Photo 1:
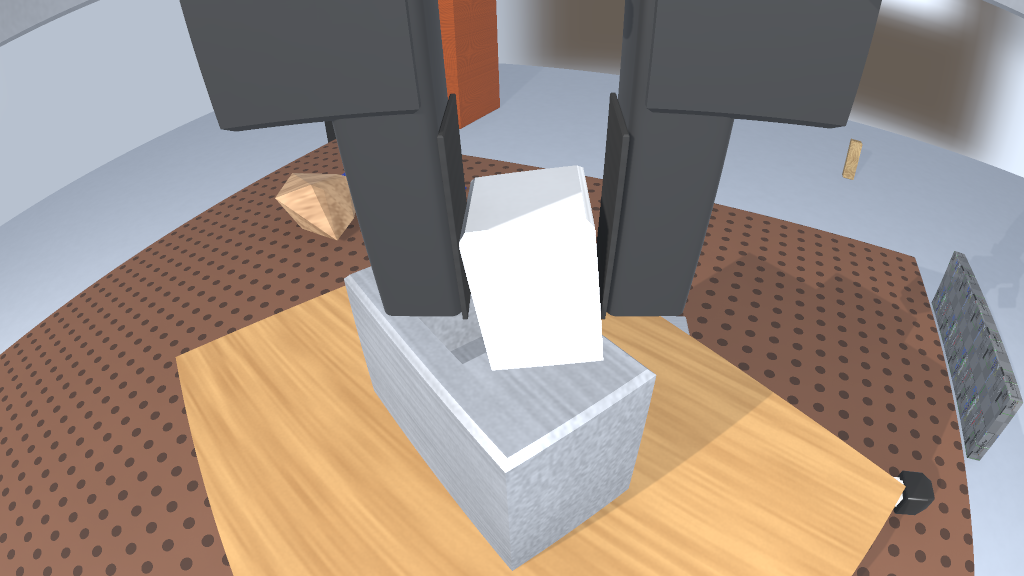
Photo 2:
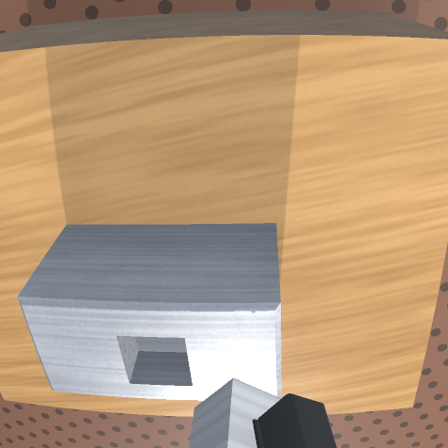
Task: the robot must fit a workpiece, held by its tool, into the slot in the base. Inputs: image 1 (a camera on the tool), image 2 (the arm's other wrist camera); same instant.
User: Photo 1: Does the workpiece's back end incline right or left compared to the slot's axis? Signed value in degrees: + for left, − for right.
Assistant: 7

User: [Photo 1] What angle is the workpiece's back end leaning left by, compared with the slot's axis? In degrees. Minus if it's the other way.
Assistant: 7

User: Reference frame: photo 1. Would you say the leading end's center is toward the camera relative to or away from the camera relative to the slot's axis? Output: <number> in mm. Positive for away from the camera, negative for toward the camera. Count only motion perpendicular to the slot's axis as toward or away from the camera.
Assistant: -16.9

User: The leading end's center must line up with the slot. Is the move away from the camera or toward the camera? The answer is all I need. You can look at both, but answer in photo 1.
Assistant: away

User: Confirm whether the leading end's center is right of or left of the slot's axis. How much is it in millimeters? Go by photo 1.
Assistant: 11.1 mm right

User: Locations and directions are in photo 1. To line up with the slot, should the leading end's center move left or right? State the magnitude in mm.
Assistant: 11.1 mm left

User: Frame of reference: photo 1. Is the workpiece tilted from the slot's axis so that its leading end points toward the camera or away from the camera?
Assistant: away
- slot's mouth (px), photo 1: (476, 321)
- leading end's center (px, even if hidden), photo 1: (546, 331)
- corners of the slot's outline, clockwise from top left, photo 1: (417, 316), (487, 286), (536, 326), (462, 364)
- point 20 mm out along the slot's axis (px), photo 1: (467, 223)
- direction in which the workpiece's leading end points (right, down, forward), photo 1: [0.15, 0.77, 0.62]
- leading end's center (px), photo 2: (242, 403)
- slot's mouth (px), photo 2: (155, 362)
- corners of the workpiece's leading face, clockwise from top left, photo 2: (200, 404), (234, 377), (286, 400), (250, 425)
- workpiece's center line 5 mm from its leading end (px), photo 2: (241, 423)
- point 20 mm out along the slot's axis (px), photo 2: (139, 430)
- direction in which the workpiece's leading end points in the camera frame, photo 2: [-0.01, -0.51, 0.86]
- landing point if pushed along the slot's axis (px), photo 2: (244, 364)
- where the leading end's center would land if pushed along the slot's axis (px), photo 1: (545, 388)
